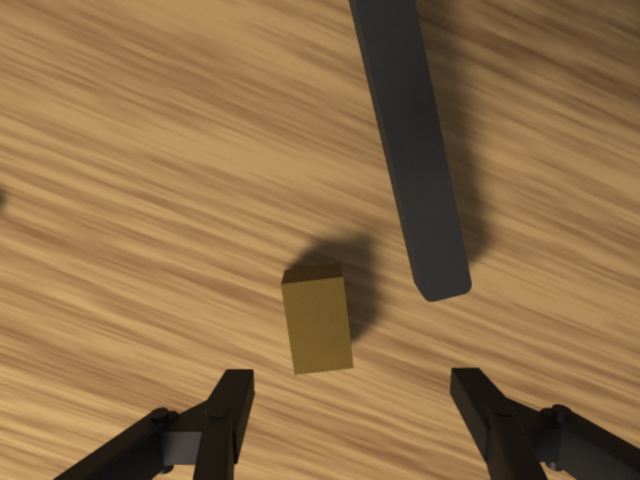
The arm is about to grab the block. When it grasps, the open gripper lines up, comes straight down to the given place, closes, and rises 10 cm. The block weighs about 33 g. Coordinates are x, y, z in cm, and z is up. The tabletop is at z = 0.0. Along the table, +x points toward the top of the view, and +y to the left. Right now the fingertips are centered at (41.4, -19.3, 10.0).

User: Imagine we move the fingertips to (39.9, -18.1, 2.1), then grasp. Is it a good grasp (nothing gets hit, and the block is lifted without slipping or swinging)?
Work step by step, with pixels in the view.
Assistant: Open fingertips: (254, 325) and (378, 324)
Their height above the table: 2.1 cm
Way in: clear.
The fingers overlap it by 0.3 cm from their tips.
Width at the pads: 3.1 cm
Once gripped, the pads press on it about 5° from head-on.
Weight: about 33 g
Center of mass: (318, 317), 0.0 cm horizontally from the middle of where it's gripped
The pads can hold that.
Answer: Yes.

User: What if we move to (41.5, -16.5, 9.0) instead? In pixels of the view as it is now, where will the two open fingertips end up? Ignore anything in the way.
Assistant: (175, 366) and (359, 364)

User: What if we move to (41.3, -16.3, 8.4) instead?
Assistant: (177, 361) and (353, 360)

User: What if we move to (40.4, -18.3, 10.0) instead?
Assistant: (223, 411) and (415, 410)

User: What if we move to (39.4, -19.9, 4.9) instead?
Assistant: (286, 361) and (427, 360)

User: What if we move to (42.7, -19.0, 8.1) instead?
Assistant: (251, 321) and (427, 320)

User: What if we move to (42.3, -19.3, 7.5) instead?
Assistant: (263, 326) and (431, 324)

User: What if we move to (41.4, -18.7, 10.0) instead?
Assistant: (235, 382) and (431, 381)
